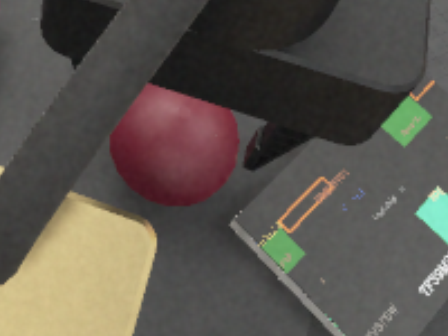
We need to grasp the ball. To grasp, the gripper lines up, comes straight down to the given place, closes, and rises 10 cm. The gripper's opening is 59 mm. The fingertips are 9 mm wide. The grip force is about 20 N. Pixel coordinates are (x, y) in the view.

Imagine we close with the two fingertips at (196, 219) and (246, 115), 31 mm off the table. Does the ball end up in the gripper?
No.
